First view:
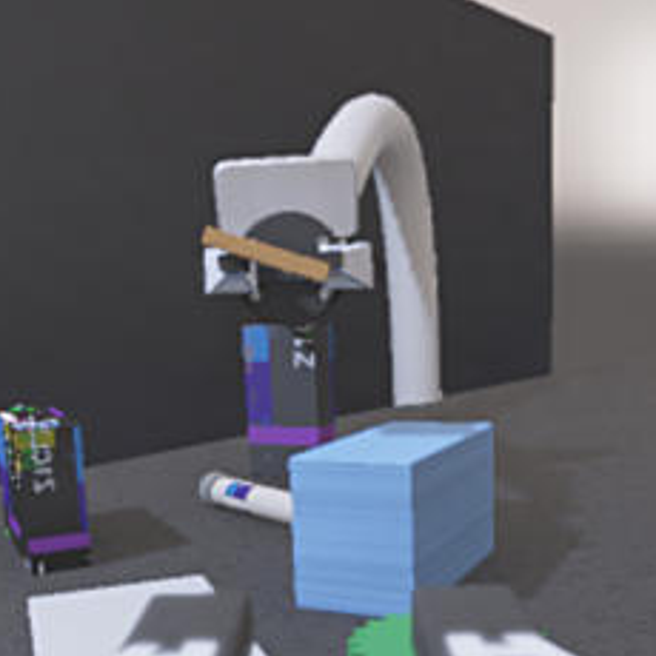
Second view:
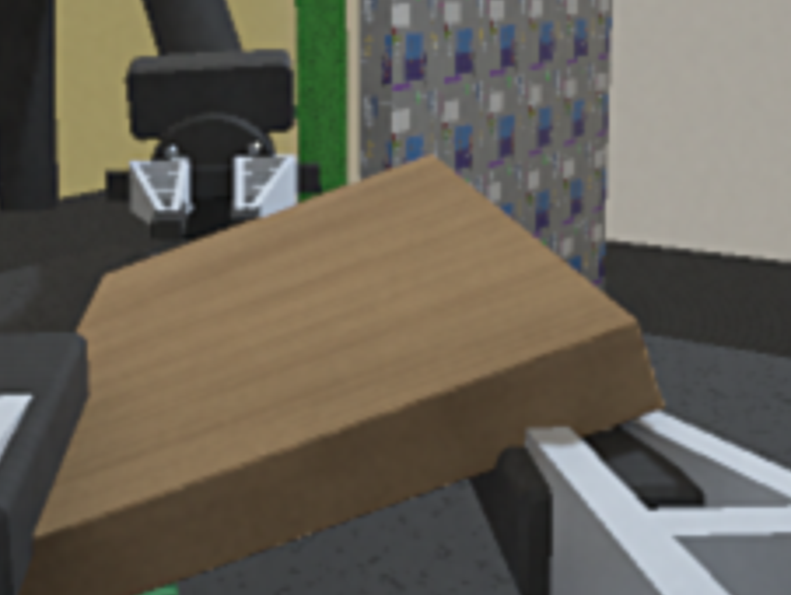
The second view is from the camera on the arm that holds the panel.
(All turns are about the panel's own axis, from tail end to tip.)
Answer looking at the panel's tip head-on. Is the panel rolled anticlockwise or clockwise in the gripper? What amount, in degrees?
clockwise, 19.0°

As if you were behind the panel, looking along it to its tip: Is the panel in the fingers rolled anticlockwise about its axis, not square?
yes

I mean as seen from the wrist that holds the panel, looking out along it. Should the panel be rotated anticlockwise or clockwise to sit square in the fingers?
clockwise
